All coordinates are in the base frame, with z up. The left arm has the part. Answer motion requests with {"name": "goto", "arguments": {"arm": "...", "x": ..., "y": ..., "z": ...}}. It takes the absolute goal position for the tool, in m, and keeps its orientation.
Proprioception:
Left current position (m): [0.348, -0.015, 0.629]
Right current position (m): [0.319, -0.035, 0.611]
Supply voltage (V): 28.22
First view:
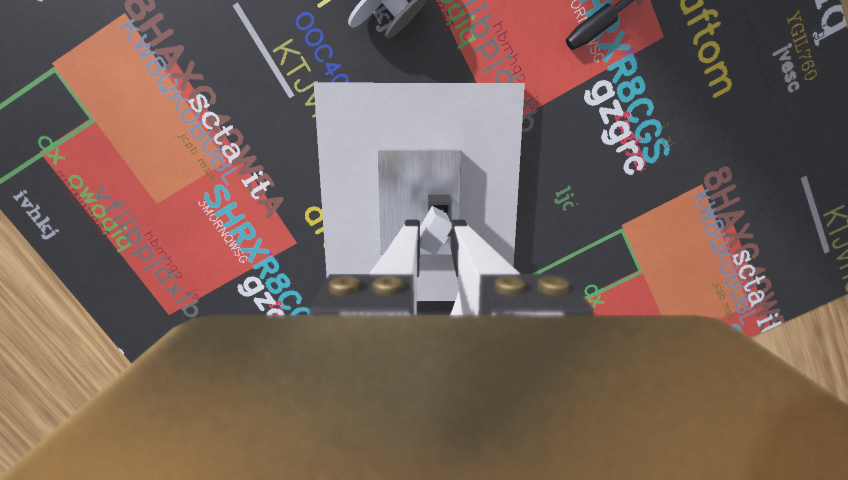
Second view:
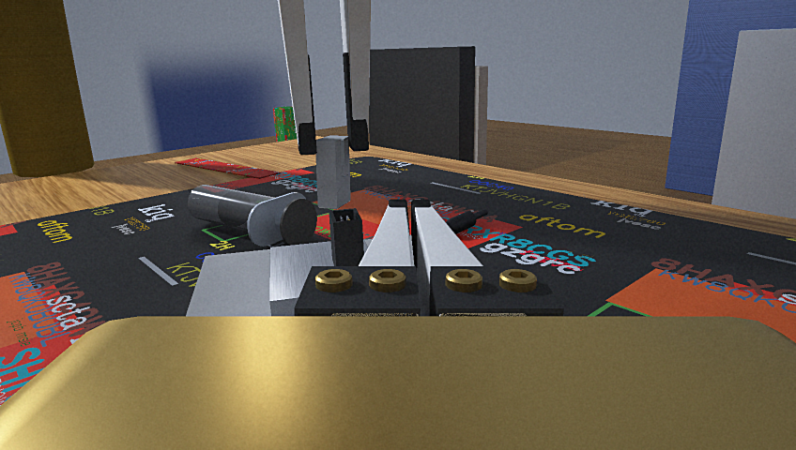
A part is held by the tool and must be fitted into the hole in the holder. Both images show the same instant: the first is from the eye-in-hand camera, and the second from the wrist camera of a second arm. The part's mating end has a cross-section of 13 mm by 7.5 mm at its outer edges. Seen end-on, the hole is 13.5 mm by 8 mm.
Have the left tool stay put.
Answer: {"name": "goto", "arguments": {"arm": "left", "x": 0.348, "y": -0.015, "z": 0.629}}
